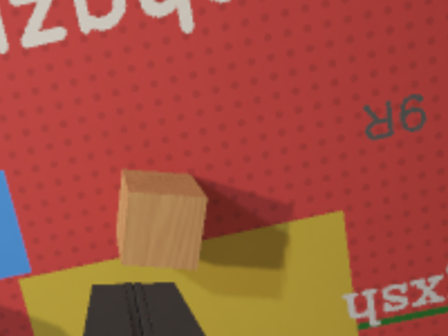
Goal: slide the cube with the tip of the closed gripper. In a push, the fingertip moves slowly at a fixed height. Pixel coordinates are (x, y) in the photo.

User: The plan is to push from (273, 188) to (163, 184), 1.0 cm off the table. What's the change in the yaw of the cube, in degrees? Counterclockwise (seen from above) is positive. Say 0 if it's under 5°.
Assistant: 45
